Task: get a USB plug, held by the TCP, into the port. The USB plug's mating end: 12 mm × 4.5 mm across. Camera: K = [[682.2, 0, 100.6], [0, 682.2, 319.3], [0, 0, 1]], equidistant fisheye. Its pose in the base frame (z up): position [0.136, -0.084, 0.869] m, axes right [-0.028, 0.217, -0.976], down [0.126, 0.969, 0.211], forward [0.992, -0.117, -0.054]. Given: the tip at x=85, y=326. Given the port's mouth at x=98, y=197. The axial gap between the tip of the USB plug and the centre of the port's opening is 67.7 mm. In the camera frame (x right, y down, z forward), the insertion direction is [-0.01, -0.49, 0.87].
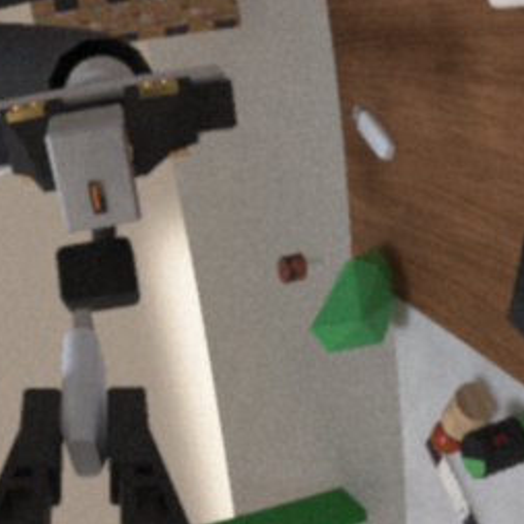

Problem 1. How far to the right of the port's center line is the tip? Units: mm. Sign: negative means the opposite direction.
-4

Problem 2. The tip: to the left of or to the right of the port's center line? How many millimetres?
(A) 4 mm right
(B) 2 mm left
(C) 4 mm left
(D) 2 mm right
C
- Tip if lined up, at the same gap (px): x=100, y=282

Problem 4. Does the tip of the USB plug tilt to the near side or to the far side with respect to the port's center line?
Near side
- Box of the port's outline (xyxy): [88, 179, 107, 214]

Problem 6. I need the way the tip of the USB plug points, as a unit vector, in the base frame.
[0.74, -0.66, -0.15]

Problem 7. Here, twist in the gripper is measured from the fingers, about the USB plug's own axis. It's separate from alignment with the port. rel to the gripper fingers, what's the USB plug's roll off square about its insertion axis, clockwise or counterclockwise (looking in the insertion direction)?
counterclockwise

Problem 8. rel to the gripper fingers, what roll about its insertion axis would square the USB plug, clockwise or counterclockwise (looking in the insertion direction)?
clockwise

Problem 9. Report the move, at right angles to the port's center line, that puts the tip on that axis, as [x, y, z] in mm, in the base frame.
[-8.1, -9.6, -5.9]
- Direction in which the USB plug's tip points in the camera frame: [-0.01, -0.57, 0.82]
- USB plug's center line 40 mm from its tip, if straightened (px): x=84, y=416
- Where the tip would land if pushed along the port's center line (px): x=87, y=232
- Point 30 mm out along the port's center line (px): x=98, y=229

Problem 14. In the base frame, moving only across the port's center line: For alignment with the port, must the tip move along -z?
Yes
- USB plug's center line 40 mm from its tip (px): x=85, y=429

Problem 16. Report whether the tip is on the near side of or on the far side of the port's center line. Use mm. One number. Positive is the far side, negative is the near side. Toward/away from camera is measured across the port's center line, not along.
+13

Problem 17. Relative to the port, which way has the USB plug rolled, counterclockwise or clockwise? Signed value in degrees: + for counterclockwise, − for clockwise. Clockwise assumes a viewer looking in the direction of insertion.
+1

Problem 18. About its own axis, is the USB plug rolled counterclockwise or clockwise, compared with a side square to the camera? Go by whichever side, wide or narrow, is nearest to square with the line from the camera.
Counterclockwise
